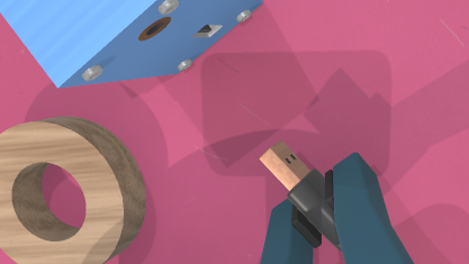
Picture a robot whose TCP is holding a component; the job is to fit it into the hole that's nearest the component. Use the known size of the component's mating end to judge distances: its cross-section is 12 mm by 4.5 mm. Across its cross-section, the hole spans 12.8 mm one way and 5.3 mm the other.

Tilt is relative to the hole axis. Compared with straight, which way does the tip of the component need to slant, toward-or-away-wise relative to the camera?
Toward the camera
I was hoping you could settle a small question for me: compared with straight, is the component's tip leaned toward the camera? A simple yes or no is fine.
No
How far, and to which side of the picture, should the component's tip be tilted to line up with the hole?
8° to the right
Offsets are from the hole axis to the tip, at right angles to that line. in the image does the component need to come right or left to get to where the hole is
right
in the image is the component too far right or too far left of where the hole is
too far left
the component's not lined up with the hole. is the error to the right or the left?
to the left
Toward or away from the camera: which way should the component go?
Toward the camera
